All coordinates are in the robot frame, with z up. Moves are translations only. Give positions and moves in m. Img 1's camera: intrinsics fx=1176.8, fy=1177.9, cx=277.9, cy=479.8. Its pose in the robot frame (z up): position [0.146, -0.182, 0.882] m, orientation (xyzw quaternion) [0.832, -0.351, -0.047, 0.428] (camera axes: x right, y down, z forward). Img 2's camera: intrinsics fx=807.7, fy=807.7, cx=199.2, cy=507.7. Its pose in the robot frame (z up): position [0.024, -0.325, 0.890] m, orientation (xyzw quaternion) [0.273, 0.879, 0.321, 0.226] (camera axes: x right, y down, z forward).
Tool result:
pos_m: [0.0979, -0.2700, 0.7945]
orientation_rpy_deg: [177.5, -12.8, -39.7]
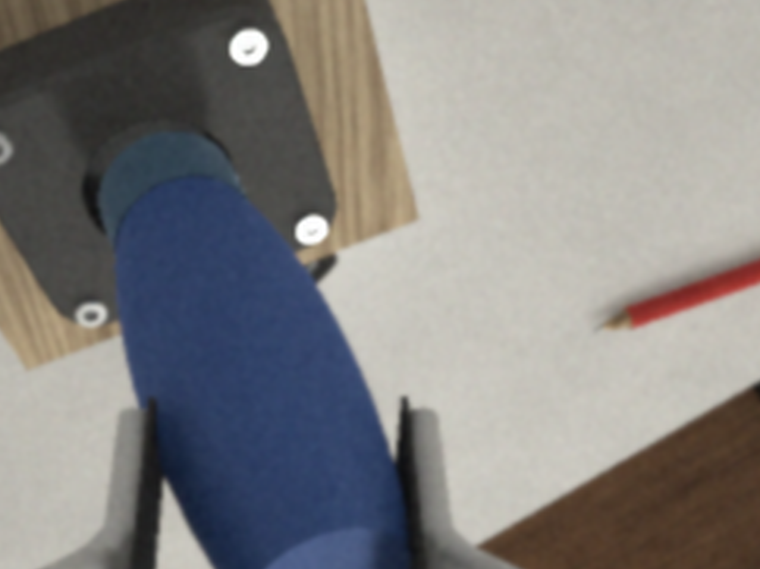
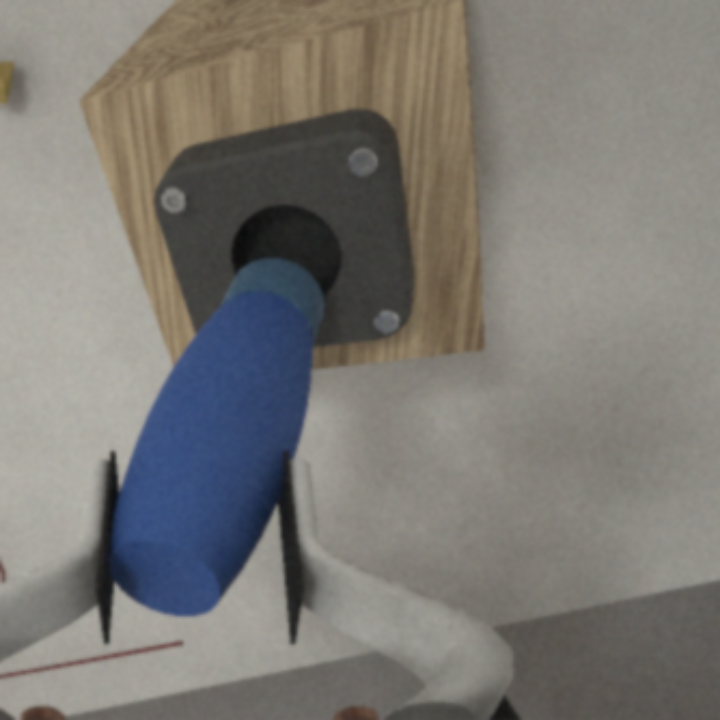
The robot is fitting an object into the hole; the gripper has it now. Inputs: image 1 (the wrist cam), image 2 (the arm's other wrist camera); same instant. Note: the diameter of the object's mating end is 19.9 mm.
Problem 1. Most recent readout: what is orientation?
[177.5, -12.8, -39.7]
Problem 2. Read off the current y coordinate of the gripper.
-0.2700
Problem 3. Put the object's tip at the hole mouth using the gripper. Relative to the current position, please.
[-0.0033, -0.0037, -0.0080]
